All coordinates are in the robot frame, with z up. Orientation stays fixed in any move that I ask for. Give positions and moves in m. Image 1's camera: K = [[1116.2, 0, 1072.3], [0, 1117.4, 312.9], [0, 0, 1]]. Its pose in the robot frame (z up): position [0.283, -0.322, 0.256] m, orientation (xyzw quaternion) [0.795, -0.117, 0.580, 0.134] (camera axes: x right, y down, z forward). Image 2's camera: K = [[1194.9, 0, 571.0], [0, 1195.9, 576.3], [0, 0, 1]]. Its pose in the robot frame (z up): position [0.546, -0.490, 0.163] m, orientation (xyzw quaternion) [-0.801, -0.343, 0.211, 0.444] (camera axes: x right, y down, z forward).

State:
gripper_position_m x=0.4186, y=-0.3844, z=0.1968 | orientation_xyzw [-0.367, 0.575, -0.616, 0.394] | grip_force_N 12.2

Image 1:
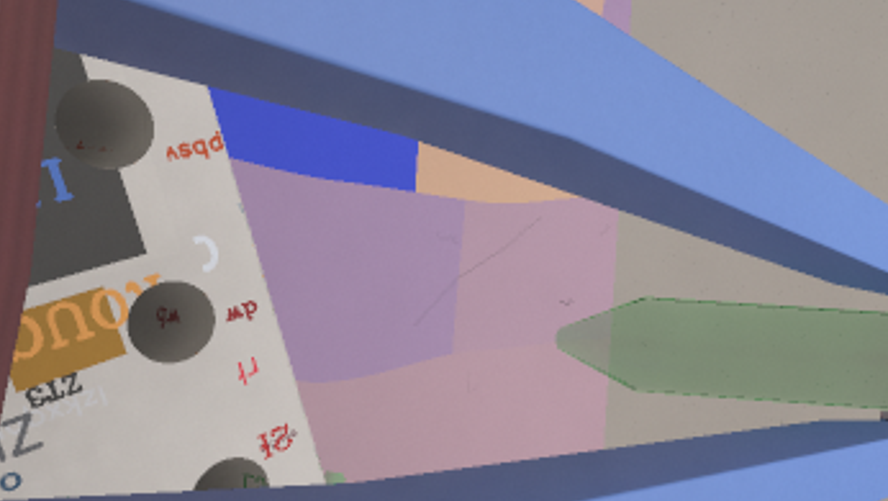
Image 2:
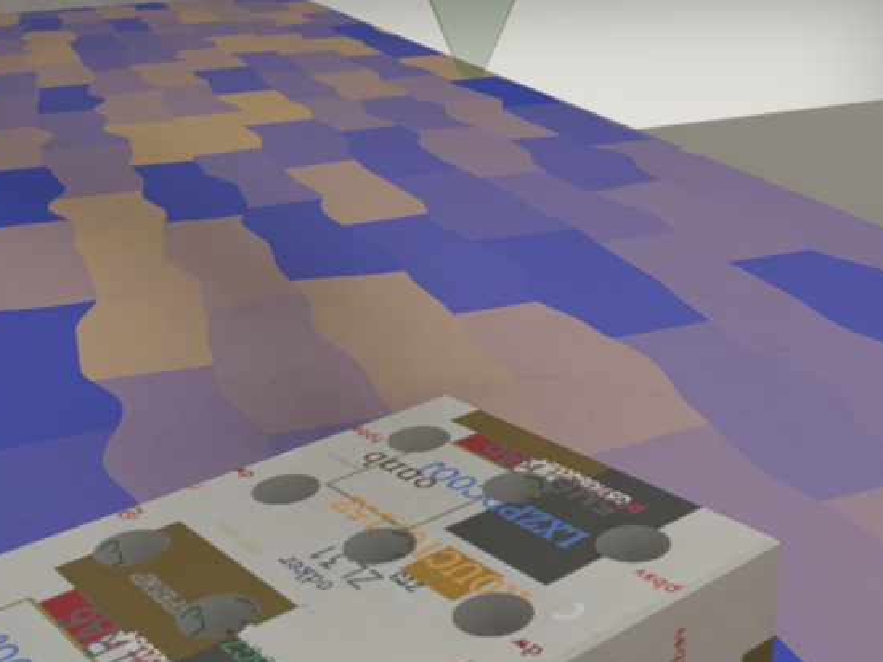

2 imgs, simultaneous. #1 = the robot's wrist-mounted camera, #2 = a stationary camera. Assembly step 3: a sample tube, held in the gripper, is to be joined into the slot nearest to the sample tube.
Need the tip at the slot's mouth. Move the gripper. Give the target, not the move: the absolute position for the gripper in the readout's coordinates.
x=0.4215, y=-0.3902, z=0.1109
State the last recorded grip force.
12.2 N
